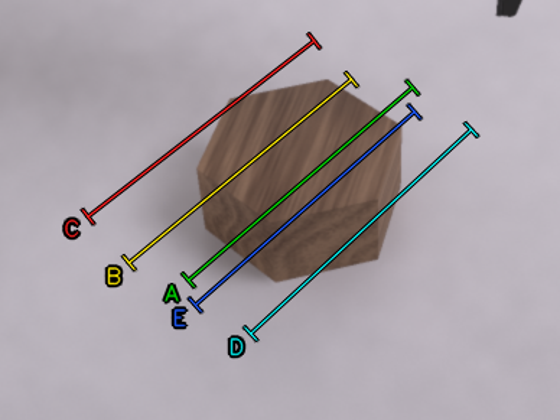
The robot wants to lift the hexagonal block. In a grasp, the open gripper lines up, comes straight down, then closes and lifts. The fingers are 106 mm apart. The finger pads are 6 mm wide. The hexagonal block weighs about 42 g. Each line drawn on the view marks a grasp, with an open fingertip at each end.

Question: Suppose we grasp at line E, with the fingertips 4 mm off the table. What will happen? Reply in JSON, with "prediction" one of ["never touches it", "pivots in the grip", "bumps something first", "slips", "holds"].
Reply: {"prediction": "holds"}
